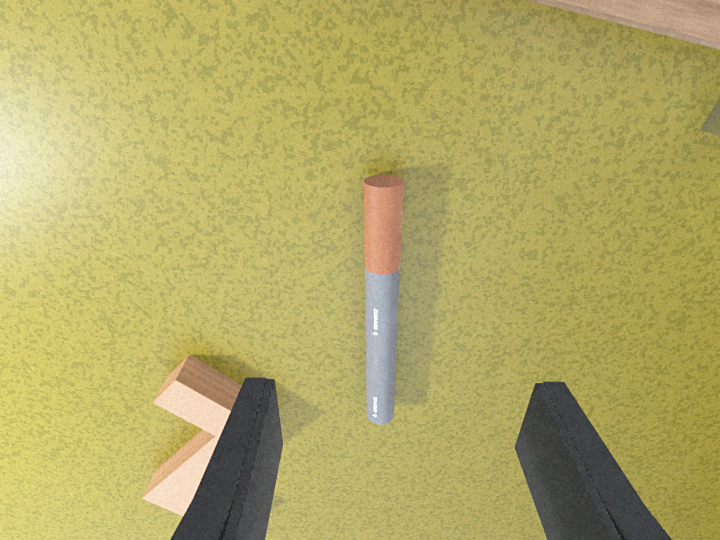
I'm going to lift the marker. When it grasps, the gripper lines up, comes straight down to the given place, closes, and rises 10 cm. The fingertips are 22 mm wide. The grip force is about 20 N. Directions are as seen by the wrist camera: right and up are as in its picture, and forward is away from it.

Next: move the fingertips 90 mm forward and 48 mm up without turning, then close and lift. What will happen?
It's held firmly, and lifts cleanly.

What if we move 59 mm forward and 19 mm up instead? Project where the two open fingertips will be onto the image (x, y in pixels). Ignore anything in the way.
(310, 307) and (460, 309)
